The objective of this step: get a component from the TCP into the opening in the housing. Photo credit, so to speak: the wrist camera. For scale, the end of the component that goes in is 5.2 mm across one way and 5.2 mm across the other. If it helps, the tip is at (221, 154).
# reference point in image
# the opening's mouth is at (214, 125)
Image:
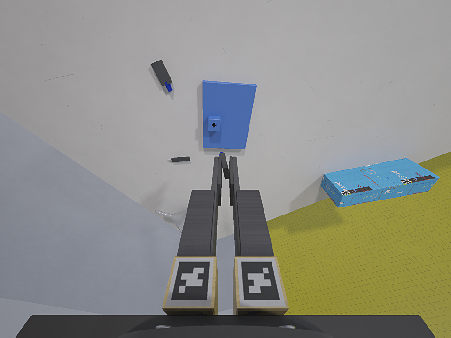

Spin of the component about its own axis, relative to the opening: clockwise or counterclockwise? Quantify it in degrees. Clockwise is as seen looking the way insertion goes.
Hard to tell from this view: probably between 33 degrees clockwise and 25 degrees counterclockwise. I'd look again from closer, or from another side.
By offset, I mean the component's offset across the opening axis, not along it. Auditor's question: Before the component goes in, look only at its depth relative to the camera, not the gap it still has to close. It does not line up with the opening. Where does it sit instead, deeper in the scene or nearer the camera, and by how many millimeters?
Deeper in the scene, 3.4 mm
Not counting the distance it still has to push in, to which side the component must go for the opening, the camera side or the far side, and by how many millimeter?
To the camera side, 3.4 mm.
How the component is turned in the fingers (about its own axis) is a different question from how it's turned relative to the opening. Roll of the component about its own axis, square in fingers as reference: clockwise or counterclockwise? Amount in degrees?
Can't tell exactly from this view: somewhere between 19 degrees clockwise and 39 degrees counterclockwise. I'd look again from closer, or from another side.
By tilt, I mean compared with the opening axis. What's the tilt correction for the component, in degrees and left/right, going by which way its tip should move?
4° right
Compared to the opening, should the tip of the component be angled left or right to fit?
Right.
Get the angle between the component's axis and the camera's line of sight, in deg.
33 degrees
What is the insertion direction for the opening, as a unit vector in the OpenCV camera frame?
[-0.07, -0.61, 0.79]
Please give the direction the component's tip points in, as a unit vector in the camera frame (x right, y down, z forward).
[-0.15, -0.61, 0.78]
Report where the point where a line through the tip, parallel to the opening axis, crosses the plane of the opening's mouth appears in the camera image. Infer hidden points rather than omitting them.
(219, 127)
